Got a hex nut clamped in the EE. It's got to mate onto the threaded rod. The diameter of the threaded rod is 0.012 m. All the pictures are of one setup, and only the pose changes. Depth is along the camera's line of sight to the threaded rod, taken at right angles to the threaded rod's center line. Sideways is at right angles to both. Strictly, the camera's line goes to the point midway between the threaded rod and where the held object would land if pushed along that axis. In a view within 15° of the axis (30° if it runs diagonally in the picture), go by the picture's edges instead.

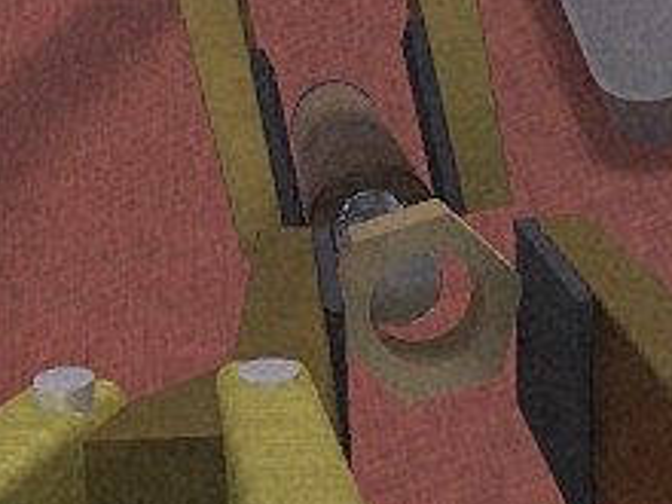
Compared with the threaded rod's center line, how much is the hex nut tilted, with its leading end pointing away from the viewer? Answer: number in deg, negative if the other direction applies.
3
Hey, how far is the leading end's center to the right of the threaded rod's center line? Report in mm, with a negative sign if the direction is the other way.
2.1
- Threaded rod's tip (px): (395,282)
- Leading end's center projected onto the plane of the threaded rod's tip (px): (414,282)
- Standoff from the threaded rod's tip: 2.5 mm

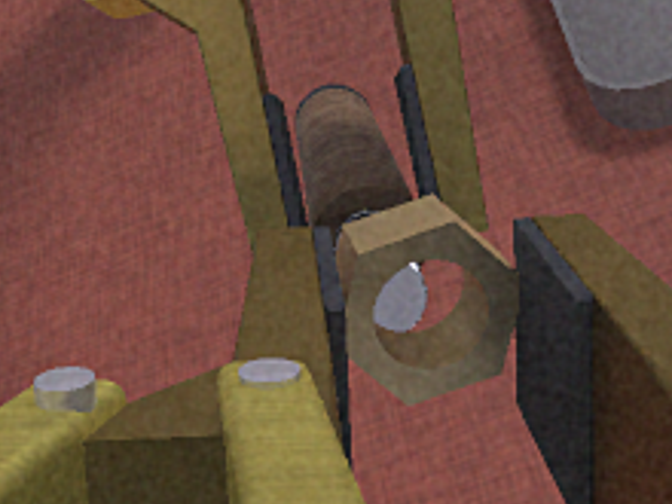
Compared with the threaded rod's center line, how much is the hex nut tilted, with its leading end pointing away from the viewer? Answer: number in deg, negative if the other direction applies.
-5
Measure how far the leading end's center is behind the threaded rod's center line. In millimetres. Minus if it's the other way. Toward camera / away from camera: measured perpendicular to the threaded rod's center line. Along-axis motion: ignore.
-11.4
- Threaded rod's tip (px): (387,299)
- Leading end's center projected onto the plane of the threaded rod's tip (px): (386,218)
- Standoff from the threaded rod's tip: 28.1 mm
